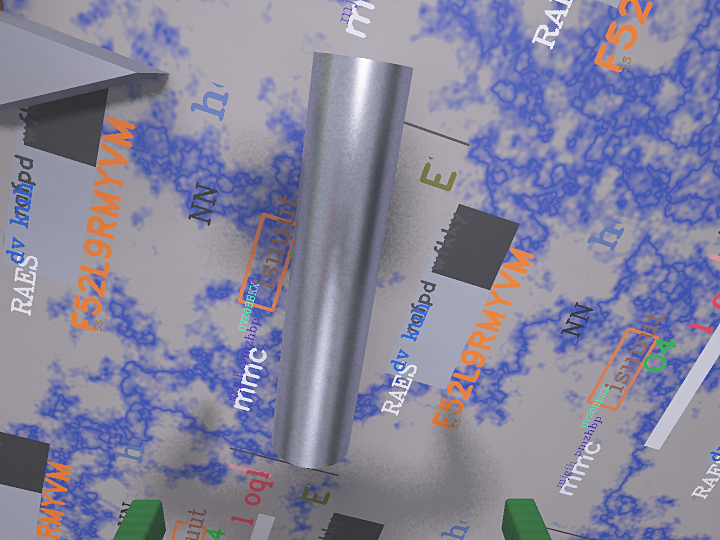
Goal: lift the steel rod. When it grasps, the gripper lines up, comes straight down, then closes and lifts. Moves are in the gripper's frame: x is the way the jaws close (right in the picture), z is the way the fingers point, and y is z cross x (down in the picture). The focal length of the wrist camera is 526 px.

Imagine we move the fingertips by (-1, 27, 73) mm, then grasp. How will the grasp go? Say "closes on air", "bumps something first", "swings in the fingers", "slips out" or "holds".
swings in the fingers

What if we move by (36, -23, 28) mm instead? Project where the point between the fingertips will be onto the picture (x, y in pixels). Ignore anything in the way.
(451, 387)
